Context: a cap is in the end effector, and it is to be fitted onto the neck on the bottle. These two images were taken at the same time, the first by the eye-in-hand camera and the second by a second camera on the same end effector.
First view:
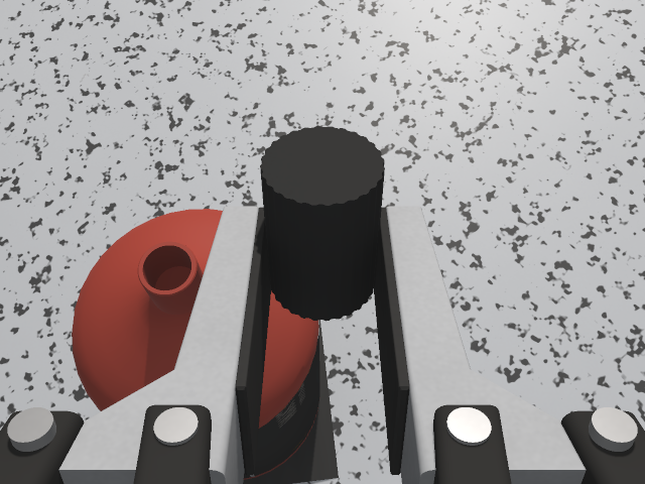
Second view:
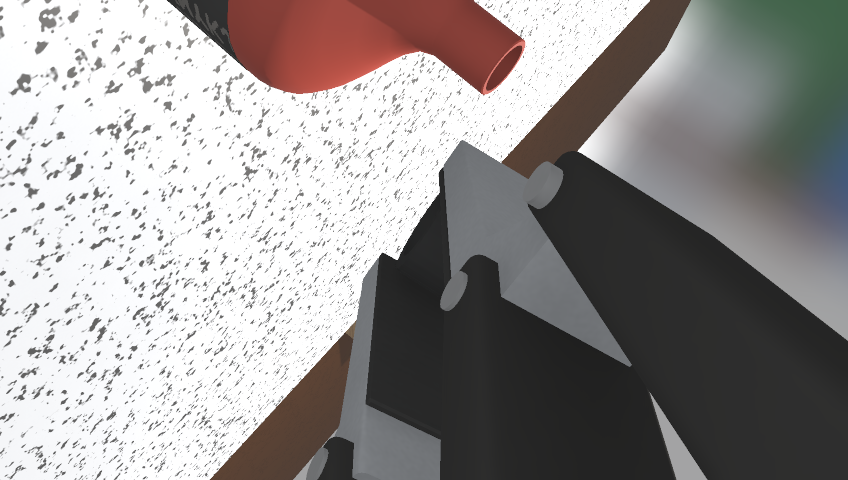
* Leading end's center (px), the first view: x=322, y=279
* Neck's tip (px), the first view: x=167, y=267
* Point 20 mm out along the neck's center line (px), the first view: x=140, y=218
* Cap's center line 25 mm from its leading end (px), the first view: x=322, y=164
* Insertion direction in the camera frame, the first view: [0.00, 0.41, 0.91]
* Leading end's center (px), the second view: x=424, y=224
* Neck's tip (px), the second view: x=504, y=68
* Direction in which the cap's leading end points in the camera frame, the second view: [-0.83, -0.54, -0.12]
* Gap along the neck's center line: 5.3 mm
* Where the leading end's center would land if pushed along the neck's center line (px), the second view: x=400, y=204
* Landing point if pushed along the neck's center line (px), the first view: x=322, y=289

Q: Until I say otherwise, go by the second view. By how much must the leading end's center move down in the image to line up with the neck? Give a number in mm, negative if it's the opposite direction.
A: -27.8

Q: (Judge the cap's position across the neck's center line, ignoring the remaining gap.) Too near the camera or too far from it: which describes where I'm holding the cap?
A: Too far from it.

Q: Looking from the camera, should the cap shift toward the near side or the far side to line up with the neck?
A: Near side

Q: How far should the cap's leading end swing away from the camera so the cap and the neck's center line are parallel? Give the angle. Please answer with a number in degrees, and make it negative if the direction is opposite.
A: 19

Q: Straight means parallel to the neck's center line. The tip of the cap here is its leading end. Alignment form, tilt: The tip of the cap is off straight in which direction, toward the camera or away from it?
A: The tip is off straight by 19° toward the camera.

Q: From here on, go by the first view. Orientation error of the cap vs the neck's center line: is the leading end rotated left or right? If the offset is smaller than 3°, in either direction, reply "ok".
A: Left

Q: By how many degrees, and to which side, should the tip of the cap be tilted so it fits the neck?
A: 6° to the right
